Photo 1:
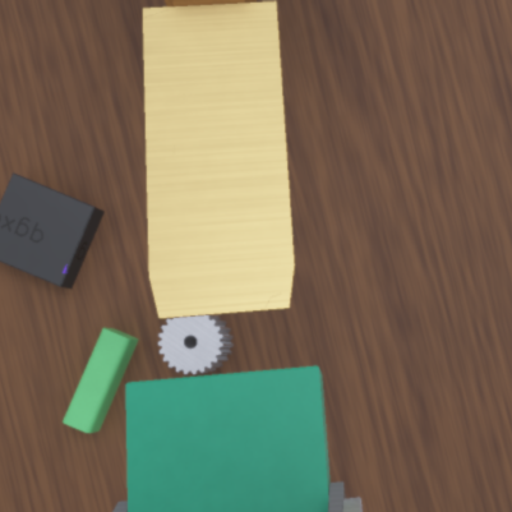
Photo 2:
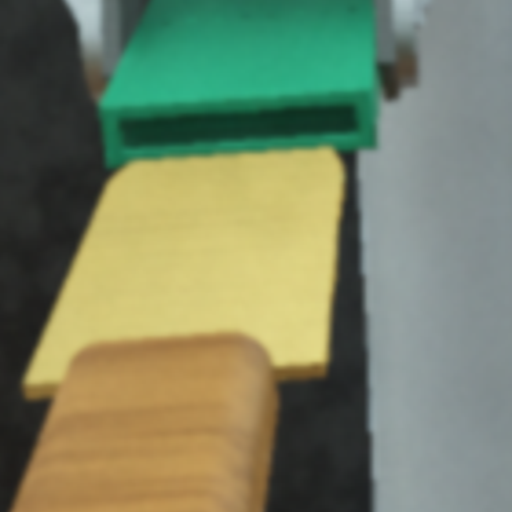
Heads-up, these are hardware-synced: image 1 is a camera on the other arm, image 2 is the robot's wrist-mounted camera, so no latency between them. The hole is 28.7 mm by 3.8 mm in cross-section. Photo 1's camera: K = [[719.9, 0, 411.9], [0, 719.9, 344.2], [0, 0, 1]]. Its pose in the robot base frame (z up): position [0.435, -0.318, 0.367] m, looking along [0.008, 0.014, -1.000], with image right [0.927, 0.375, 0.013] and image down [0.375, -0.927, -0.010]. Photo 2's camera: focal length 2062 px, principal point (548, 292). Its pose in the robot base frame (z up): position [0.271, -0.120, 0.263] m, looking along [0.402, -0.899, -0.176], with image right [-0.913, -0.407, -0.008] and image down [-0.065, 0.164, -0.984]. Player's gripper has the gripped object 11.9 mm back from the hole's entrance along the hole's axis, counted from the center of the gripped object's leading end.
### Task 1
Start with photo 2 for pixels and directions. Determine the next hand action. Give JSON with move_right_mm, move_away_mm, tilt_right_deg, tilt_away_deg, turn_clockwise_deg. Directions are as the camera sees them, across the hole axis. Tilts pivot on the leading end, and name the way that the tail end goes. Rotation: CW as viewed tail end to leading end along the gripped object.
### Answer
{"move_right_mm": 0.0, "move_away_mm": 0.0, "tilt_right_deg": 0, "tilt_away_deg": 0, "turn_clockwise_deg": 0}
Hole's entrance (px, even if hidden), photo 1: (227, 377)
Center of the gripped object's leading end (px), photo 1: (224, 313)
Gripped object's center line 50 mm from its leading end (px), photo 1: (213, 68)
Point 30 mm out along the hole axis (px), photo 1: (220, 220)
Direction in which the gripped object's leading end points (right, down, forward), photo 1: [0.10, 0.97, -0.21]
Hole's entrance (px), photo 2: (239, 127)
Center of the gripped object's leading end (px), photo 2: (232, 157)
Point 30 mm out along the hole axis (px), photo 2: (218, 209)
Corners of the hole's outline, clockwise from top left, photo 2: (119, 121), (355, 104), (358, 134), (123, 151)
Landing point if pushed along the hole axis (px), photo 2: (239, 127)
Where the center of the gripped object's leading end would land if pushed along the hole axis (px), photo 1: (227, 377)
